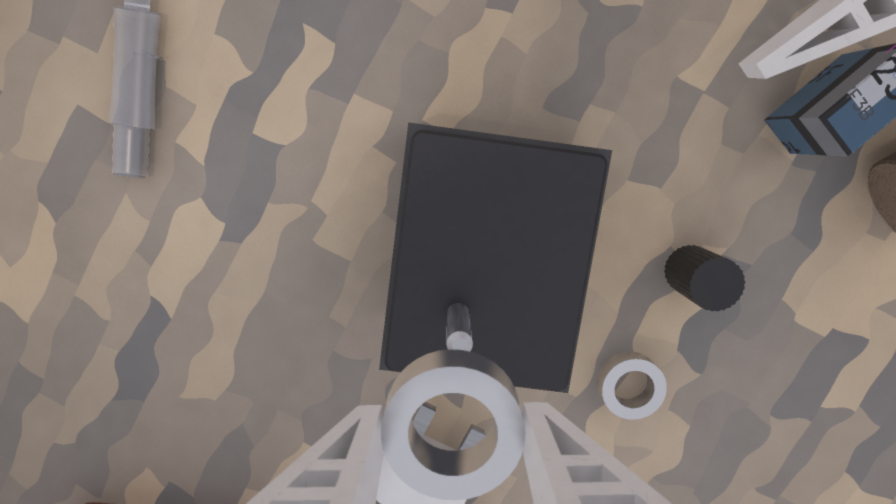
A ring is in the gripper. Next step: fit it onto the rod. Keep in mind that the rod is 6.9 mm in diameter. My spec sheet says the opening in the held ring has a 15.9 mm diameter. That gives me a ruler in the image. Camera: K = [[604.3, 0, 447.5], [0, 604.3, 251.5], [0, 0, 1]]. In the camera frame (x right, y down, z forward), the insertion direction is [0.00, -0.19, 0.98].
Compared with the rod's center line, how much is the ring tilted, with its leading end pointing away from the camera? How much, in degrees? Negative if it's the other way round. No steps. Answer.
0
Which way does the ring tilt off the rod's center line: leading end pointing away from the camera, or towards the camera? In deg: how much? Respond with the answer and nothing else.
0 deg
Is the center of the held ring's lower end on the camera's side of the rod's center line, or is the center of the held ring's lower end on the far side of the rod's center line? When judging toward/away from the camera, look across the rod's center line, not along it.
Camera's side
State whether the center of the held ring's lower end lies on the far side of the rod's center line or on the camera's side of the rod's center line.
Camera's side
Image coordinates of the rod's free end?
(459, 345)
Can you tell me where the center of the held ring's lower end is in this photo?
(452, 412)
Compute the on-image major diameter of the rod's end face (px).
15 px
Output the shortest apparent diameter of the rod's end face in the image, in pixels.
15 px
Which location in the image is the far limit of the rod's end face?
(460, 352)
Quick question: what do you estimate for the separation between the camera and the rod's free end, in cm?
16.0 cm
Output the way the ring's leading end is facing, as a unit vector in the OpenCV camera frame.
[0.01, -0.19, 0.98]
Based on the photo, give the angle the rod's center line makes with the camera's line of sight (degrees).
20 deg
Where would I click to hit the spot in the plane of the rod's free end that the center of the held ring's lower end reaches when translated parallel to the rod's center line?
(451, 337)
